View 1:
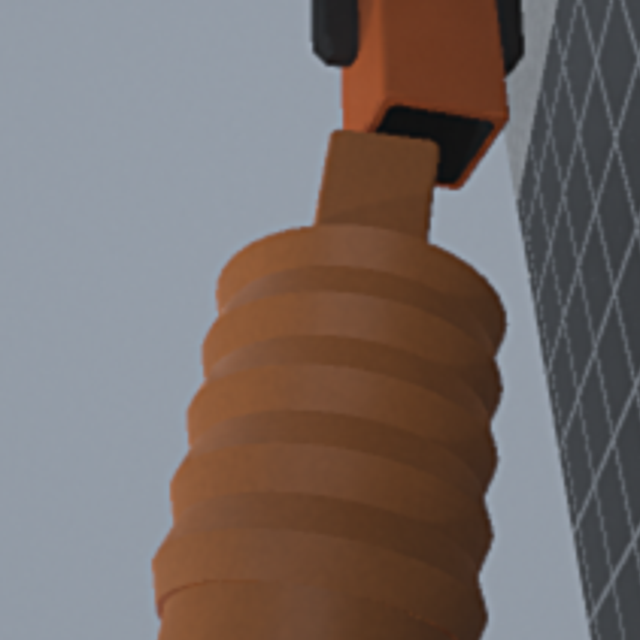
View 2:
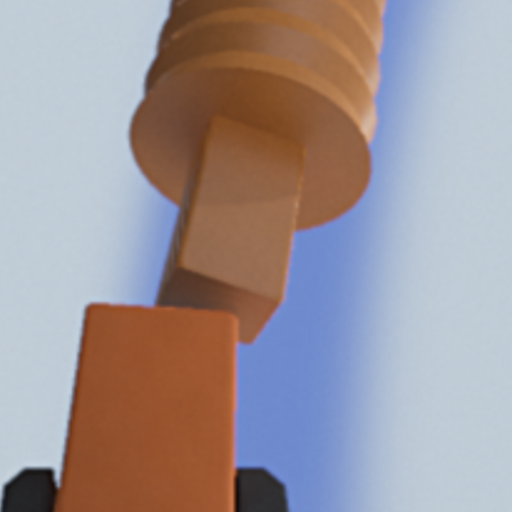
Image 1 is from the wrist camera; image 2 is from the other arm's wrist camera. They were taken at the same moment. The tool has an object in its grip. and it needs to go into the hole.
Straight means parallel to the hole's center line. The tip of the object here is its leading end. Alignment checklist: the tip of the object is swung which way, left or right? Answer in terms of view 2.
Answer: left

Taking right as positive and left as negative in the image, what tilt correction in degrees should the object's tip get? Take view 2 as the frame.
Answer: 8.9°

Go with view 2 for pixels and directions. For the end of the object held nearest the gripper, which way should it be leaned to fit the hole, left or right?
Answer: left

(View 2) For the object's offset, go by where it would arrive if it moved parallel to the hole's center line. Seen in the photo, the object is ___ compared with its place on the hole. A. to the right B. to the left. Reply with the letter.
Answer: A

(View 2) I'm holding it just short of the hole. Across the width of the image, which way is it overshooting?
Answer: To the right.

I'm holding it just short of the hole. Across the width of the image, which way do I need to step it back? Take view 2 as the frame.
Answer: To the left.
